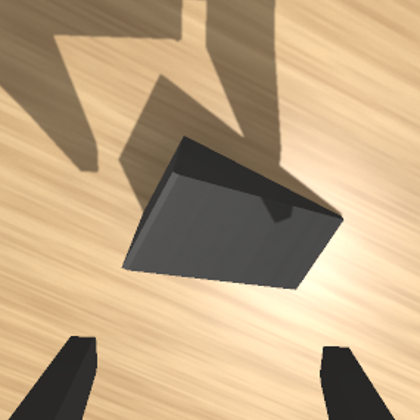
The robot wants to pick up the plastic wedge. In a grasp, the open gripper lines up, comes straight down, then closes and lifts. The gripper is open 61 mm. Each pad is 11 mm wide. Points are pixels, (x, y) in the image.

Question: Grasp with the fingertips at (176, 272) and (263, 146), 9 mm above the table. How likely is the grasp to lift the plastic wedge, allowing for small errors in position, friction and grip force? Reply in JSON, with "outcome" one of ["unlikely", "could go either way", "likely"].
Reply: {"outcome": "likely"}
